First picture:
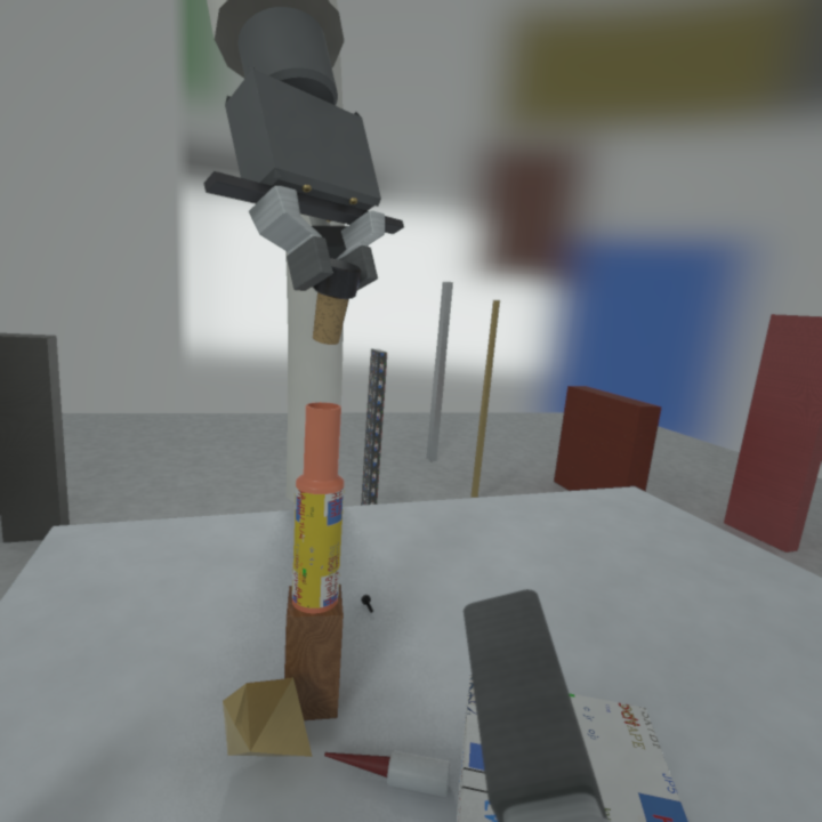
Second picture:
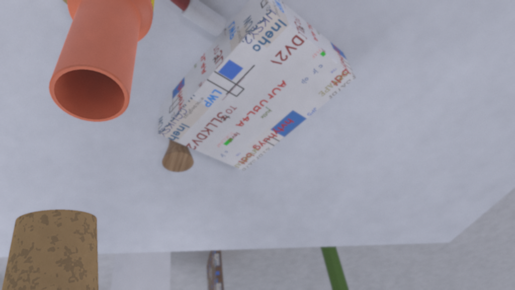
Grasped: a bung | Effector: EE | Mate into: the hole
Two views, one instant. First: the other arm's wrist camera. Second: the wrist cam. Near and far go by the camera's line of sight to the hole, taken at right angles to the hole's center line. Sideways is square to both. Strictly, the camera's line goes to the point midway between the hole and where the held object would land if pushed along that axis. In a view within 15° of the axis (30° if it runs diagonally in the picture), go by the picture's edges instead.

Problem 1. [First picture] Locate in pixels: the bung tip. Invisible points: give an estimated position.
(325, 339)
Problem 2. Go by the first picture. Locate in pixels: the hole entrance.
(323, 405)
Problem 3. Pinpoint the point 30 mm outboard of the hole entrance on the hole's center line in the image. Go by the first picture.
(325, 358)
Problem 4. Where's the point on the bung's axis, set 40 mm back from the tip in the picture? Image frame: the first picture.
(337, 274)
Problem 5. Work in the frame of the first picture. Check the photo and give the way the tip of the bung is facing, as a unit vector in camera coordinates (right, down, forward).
[-0.24, 0.88, 0.42]
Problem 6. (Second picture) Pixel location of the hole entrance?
(90, 96)
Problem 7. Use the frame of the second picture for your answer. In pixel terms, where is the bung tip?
(58, 220)
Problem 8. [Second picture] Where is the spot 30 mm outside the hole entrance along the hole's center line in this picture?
(70, 176)
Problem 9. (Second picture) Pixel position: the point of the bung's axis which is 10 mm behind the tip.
(54, 266)
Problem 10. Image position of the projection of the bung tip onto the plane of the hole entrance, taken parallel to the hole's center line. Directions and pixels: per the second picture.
(88, 100)
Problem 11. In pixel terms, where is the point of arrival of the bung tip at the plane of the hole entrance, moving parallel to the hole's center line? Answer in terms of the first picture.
(322, 406)
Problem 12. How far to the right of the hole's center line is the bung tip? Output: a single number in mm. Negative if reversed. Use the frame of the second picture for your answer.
-0.3
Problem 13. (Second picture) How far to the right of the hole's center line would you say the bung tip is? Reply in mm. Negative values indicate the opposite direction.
-0.3
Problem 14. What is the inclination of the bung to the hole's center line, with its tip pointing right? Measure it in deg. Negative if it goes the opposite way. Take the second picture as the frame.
-8
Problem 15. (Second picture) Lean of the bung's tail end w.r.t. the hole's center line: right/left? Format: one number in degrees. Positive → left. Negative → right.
-8
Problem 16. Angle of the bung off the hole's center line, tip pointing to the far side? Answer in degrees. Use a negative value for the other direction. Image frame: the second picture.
-13
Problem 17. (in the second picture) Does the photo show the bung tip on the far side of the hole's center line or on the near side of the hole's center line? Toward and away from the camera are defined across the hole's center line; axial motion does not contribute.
Far side
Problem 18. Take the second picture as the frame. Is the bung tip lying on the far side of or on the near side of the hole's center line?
Far side
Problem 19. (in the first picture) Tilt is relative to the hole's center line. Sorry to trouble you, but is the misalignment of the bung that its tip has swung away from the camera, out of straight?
Yes
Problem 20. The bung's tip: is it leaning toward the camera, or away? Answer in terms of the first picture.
away
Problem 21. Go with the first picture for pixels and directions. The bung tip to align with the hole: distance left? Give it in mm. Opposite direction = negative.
-0.4
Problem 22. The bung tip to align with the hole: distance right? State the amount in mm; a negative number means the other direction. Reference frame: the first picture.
0.4
